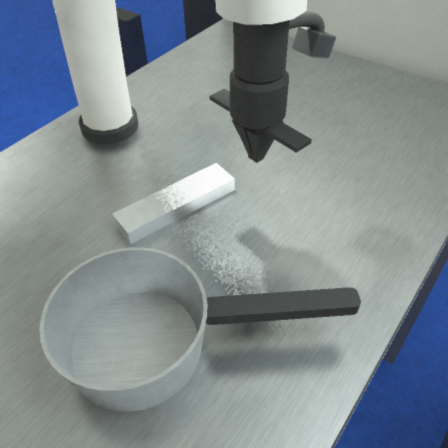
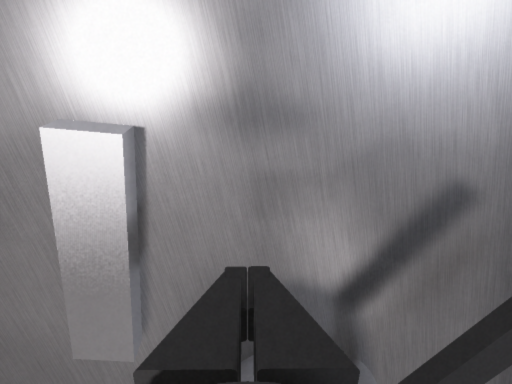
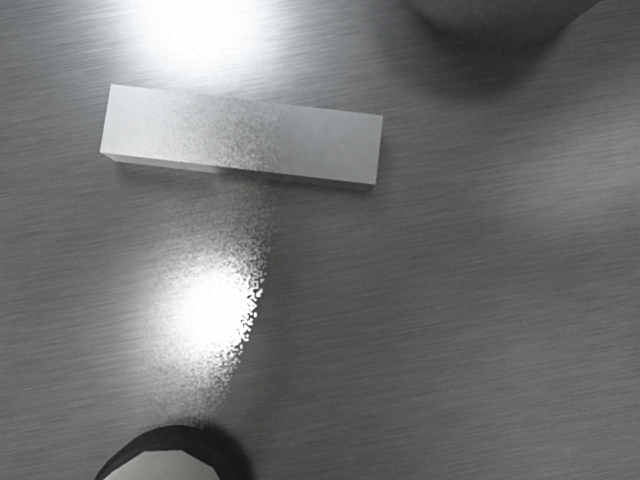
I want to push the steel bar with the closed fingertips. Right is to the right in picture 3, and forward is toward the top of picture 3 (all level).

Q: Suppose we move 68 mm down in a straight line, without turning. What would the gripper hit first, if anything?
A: Nothing
